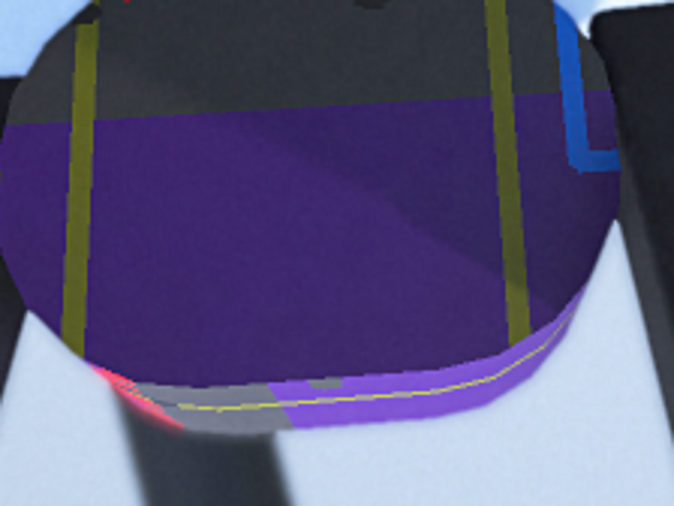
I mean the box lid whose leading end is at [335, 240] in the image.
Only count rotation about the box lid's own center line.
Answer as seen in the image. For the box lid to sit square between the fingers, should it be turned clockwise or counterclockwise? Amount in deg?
counterclockwise, 2°
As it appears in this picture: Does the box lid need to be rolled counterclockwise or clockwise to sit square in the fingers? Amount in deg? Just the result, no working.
counterclockwise, 2°
